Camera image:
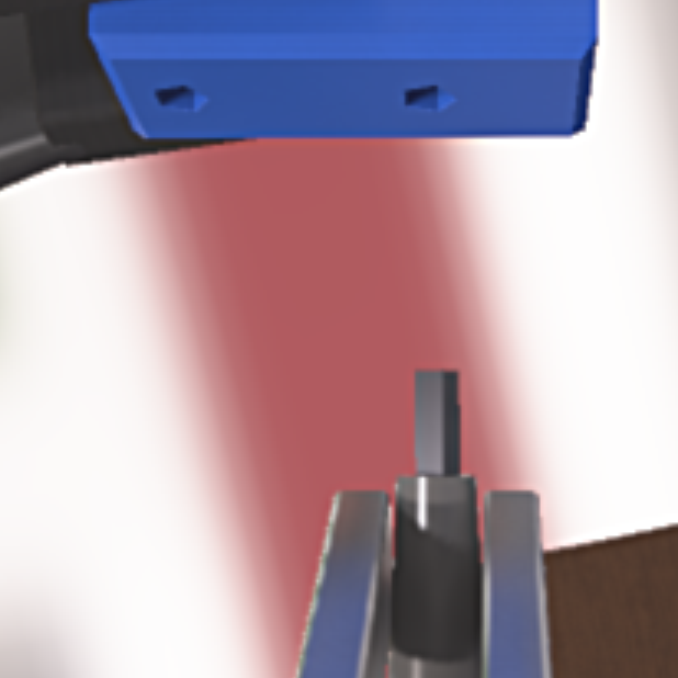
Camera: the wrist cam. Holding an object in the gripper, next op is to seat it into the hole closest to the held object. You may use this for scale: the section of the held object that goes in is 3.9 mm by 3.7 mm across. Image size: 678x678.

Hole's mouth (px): [428, 99]
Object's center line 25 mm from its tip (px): [437, 664]
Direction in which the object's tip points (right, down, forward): [-0.01, -0.99, -0.12]
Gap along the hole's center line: 26.4 mm
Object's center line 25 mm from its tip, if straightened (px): [433, 665]
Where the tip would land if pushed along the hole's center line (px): [437, 79]
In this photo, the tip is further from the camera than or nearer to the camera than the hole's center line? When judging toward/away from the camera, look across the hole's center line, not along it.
Nearer
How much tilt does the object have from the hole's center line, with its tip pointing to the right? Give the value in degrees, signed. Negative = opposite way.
-1.0
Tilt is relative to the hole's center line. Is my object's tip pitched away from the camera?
No.
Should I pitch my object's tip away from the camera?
Yes.
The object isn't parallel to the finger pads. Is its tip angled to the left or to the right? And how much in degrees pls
Left, 0.3°
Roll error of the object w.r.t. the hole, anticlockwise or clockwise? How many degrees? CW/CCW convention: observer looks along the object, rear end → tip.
Can't tell exactly from this view: probably between 12.0° clockwise and 21.0° anticlockwise. A closer look or another angle would help.
